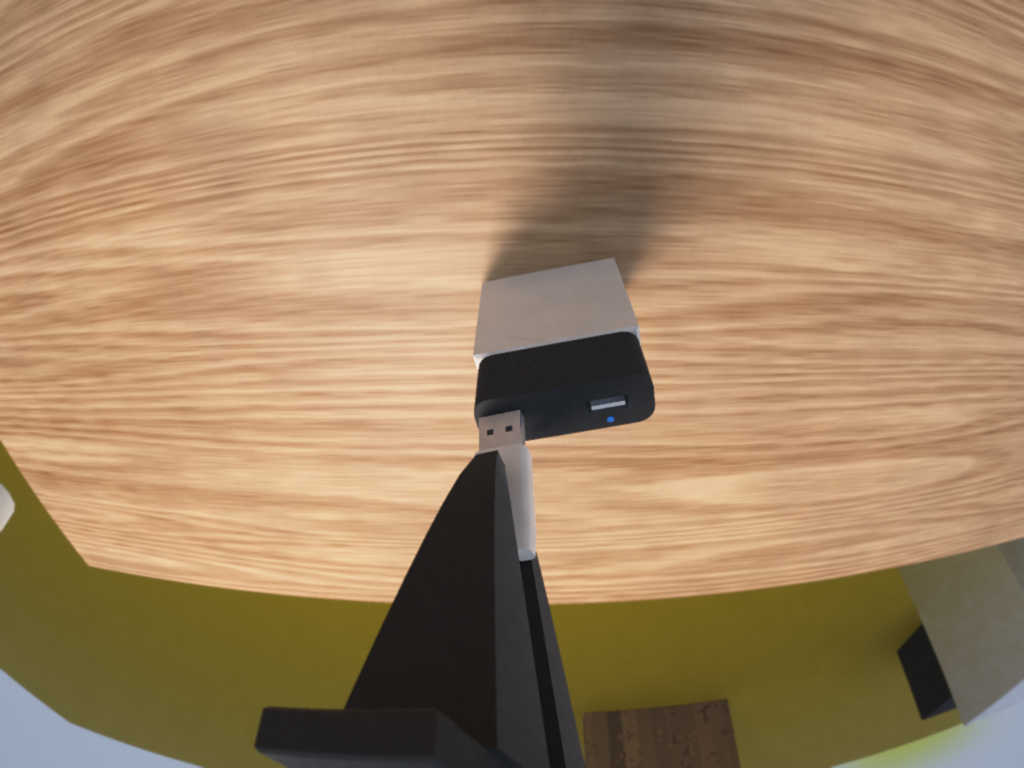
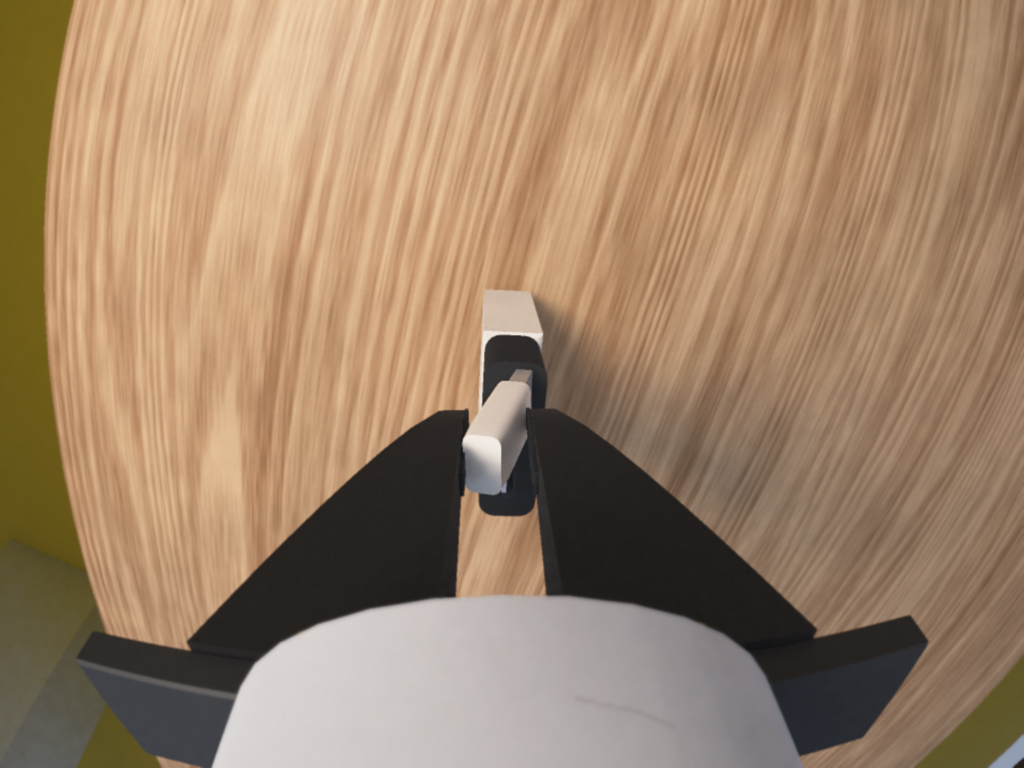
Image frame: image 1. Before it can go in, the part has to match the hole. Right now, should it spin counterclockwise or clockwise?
clockwise
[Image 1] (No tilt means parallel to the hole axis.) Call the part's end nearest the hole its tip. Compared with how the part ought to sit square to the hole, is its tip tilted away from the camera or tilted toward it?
Toward it
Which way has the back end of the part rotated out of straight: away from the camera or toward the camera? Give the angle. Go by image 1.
Away from the camera, 16°
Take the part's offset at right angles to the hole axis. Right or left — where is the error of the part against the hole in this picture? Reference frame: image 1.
Left
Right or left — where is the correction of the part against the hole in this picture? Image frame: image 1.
Right
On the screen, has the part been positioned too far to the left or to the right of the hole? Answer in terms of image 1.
It has been positioned too far to the left.
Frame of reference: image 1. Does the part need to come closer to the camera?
Yes.
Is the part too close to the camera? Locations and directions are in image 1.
No.
